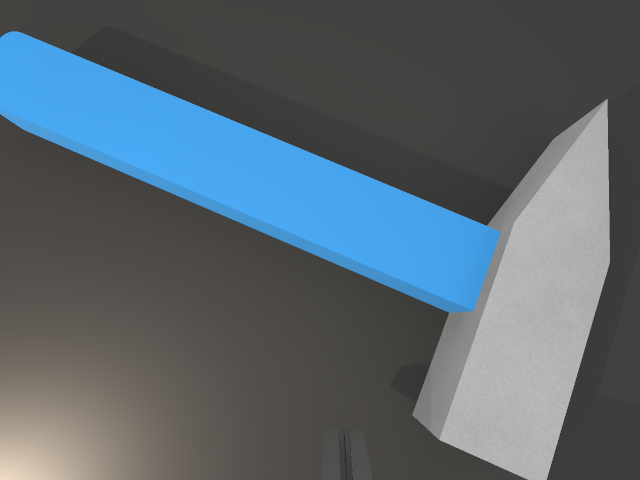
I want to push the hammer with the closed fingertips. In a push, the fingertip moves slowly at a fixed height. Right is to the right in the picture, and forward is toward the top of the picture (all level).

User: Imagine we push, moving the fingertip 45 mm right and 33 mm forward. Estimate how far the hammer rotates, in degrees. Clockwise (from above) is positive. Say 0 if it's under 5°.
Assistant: -17
